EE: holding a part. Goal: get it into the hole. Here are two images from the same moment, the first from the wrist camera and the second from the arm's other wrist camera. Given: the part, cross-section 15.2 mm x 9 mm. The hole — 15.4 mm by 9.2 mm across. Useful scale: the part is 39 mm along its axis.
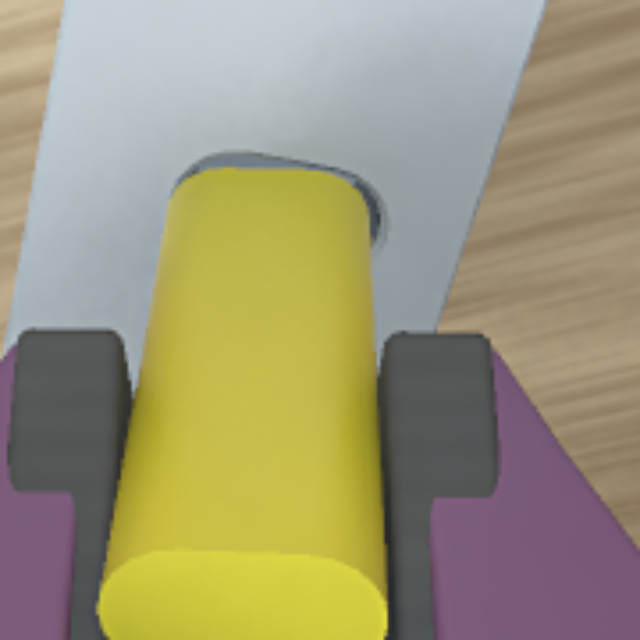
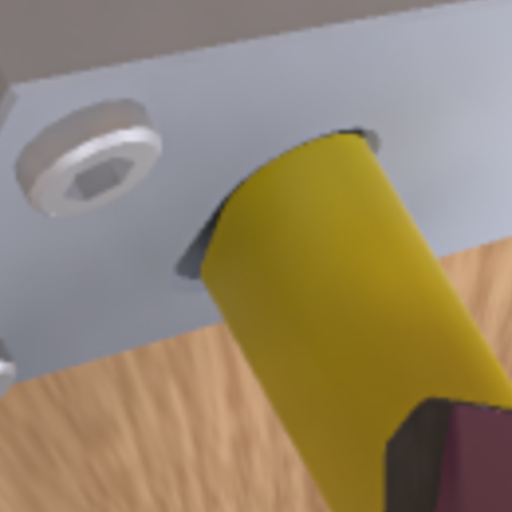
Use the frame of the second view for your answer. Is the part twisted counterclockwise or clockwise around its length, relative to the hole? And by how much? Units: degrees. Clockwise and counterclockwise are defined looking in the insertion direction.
12° counterclockwise
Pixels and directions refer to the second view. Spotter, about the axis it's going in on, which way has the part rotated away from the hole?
Counterclockwise
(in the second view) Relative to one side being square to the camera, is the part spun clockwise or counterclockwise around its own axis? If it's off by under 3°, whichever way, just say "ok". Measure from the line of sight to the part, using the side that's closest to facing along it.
Clockwise
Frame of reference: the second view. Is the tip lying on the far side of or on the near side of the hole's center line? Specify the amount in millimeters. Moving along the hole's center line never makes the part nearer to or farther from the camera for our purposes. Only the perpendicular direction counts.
1 mm to the near side
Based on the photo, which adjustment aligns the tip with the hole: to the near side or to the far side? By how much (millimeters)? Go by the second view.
1 mm to the far side
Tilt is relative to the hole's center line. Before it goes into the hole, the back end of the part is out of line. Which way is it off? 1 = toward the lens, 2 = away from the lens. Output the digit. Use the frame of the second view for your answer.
1
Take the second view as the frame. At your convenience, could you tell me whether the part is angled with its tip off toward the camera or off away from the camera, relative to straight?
Away
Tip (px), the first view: (267, 221)
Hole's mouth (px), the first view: (278, 219)
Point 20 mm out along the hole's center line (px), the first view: (282, 383)
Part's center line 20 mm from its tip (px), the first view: (256, 388)
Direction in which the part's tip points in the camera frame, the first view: [0.06, -0.48, 0.87]
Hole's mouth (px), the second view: (273, 214)
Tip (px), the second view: (282, 213)
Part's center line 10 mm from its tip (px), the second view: (368, 363)
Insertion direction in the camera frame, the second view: [-0.49, -0.83, 0.28]
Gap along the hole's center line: 0 mm
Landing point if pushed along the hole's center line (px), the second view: (278, 206)
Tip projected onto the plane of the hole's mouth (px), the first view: (267, 218)
